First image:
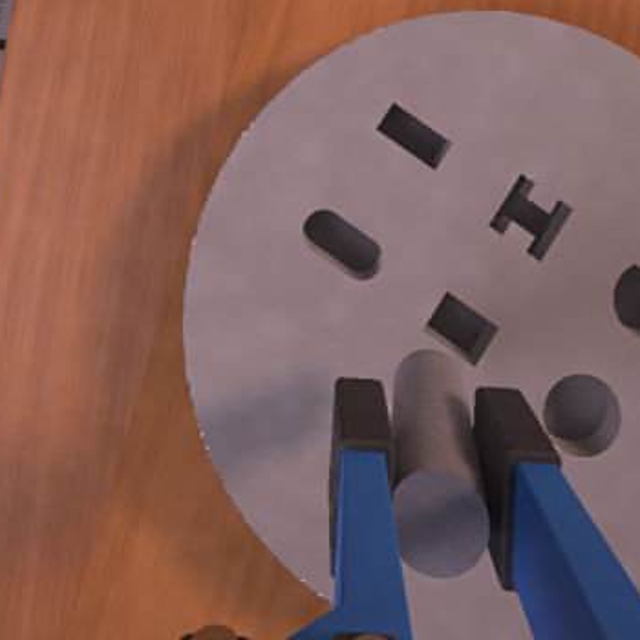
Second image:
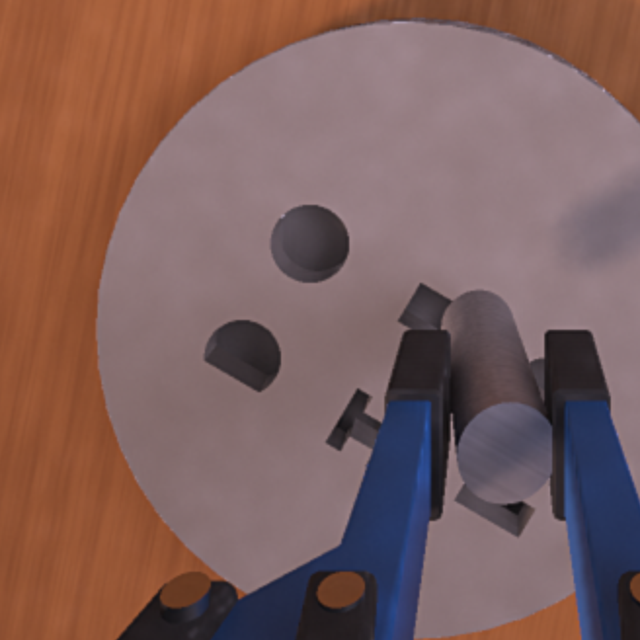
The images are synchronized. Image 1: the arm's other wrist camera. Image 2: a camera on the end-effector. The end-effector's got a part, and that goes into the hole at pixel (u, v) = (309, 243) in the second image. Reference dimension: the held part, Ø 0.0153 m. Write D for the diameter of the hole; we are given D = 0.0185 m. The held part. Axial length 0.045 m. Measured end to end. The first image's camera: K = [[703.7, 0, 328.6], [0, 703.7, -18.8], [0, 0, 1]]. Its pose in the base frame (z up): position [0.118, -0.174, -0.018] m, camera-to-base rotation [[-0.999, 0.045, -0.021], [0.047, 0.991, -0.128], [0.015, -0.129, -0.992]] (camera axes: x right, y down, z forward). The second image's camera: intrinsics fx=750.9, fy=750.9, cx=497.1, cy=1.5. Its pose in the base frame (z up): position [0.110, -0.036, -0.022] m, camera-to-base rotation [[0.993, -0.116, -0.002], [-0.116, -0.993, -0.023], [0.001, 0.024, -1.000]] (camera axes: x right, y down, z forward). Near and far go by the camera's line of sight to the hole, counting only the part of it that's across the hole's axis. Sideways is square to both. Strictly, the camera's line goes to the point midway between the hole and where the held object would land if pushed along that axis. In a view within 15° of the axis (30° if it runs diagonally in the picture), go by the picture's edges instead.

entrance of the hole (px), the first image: [582, 415]
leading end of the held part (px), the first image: [429, 386]
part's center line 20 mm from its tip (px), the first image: [432, 436]
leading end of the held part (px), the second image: [477, 326]
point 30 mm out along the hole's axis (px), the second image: [271, 297]
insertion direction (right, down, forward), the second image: [0.00, -0.02, 1.00]
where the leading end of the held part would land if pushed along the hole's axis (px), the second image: [479, 291]
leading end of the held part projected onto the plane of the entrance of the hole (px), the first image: [417, 353]
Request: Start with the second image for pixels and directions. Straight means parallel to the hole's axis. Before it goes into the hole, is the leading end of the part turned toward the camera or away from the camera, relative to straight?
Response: away
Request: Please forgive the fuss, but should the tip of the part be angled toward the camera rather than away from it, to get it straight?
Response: Yes
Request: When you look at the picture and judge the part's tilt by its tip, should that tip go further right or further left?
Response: The tip should go further right.
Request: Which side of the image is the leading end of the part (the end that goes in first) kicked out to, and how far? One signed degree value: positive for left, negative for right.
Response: 6°
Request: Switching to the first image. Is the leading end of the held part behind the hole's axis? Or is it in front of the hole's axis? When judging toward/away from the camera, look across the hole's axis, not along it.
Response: in front
